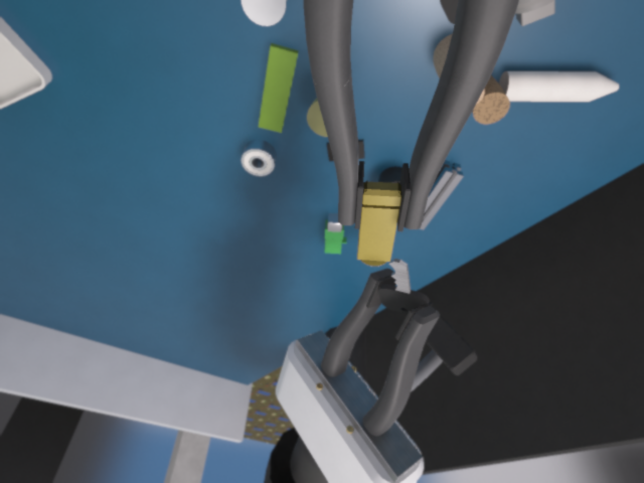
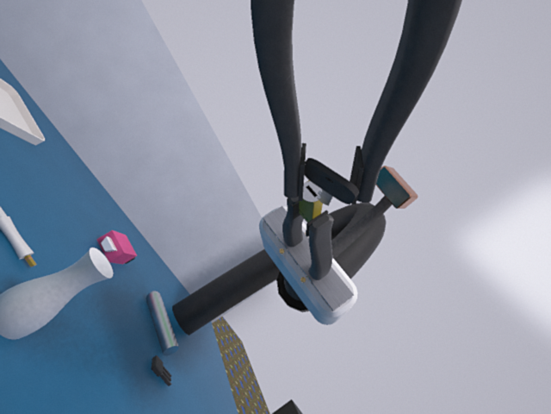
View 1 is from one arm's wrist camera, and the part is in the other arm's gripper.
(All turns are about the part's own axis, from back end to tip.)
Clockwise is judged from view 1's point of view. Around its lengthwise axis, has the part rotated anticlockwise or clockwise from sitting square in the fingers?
anticlockwise
